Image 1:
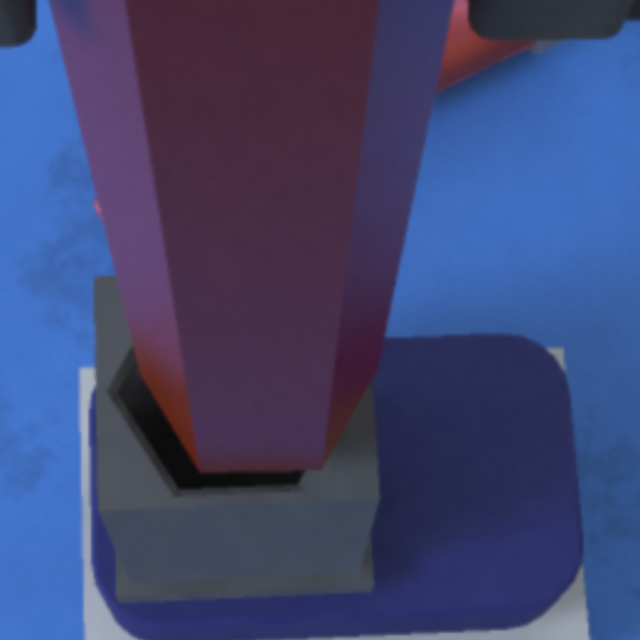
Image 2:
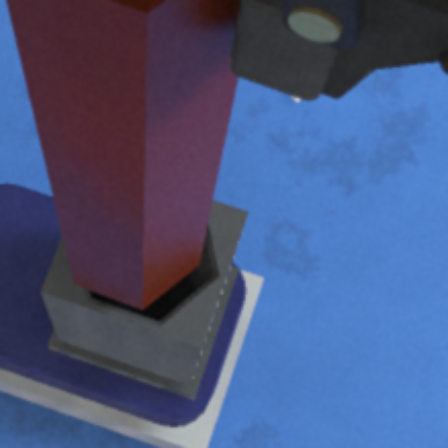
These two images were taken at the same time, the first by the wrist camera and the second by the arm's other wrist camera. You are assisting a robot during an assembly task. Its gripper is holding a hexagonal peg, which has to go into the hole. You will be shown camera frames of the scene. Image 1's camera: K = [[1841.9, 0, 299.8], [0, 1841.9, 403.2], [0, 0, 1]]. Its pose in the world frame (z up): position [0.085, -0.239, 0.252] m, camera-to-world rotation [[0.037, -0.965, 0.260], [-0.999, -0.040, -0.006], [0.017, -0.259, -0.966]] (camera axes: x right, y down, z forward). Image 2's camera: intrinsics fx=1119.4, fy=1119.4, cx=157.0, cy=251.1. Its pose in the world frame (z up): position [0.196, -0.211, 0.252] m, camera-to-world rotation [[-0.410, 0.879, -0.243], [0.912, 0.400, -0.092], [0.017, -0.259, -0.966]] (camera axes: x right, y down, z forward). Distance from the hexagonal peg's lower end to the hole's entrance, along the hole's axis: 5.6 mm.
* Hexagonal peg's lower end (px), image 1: [259, 370]
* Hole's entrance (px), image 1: [234, 385]
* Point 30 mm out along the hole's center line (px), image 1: [229, 308]
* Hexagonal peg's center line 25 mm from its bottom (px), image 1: [258, 304]
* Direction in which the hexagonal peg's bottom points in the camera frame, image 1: [-0.02, 0.26, 0.97]
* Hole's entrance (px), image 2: [145, 251]
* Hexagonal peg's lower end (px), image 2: [131, 239]
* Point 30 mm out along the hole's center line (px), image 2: [147, 205]
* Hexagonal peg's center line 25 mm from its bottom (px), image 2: [130, 200]
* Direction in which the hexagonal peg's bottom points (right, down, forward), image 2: [-0.02, 0.26, 0.97]
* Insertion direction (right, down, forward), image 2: [-0.02, 0.26, 0.97]
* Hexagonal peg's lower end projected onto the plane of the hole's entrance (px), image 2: [131, 247]
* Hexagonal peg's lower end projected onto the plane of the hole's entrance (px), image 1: [259, 383]

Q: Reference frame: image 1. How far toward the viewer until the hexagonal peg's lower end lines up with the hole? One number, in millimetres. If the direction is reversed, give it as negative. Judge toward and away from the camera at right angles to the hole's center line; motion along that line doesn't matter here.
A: 0.1

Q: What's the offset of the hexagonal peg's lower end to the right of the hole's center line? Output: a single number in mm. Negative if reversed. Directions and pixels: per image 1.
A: 3.0

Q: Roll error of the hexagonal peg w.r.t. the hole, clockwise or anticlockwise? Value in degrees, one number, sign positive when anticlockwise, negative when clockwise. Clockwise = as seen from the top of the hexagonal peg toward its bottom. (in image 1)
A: -1.5

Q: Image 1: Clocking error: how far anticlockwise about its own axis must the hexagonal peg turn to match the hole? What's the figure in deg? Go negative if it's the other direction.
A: 1.5
